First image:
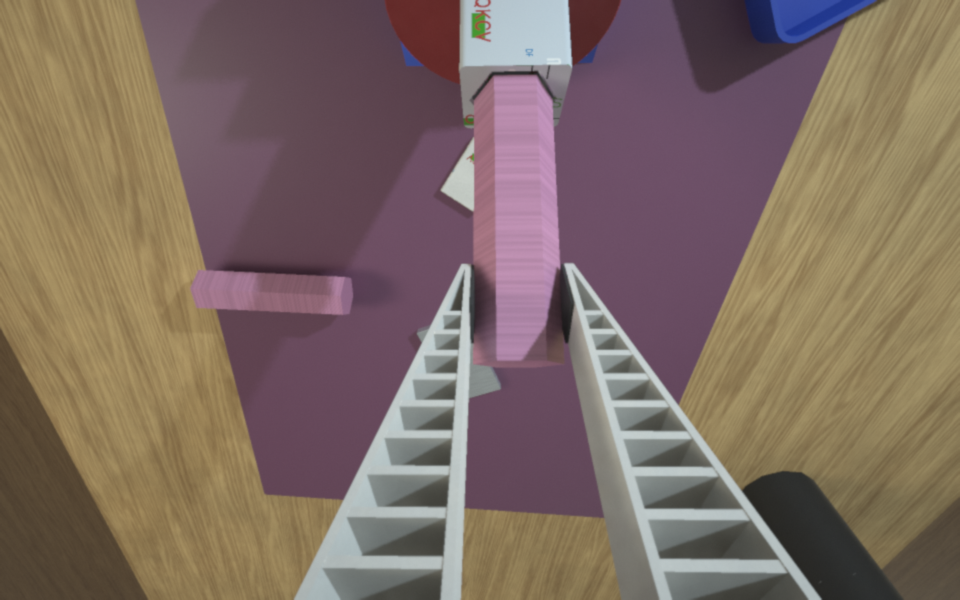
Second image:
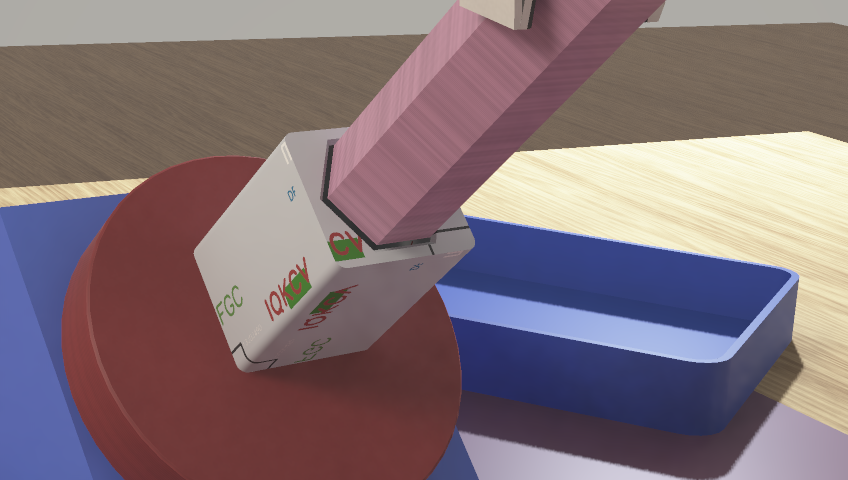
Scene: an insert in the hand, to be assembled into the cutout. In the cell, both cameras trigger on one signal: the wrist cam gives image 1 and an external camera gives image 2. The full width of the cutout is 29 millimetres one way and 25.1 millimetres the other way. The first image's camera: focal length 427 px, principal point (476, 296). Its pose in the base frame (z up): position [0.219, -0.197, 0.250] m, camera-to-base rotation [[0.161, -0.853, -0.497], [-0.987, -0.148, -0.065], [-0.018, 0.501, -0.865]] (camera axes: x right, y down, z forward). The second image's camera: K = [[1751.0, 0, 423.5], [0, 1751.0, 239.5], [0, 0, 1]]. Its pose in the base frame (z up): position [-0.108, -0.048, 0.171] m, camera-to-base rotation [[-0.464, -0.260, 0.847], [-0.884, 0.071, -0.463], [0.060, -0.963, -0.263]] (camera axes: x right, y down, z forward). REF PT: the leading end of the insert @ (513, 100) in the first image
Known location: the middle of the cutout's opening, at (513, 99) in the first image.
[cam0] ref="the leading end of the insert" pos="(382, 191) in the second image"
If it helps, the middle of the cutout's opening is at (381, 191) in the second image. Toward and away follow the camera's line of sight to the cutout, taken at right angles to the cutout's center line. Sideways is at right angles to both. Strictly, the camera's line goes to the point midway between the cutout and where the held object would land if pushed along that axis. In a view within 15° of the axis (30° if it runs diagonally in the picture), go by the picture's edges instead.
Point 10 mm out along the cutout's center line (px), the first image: (513, 124)
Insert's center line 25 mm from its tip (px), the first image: (514, 163)
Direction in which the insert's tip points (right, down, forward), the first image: [0.00, -0.97, 0.24]
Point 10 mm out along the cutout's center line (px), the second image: (404, 166)
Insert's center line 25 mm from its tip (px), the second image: (441, 126)
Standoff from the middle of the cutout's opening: 0.1 mm
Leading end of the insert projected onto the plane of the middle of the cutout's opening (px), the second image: (381, 191)
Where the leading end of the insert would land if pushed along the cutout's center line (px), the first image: (513, 99)
